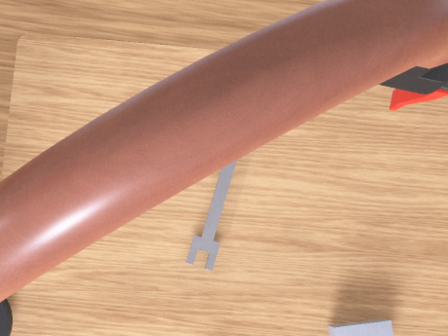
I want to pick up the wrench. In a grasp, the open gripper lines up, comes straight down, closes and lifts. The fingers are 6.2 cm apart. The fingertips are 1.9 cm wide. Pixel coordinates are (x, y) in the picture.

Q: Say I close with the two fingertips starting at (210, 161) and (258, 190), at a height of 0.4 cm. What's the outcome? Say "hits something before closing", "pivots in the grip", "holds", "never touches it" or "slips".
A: holds
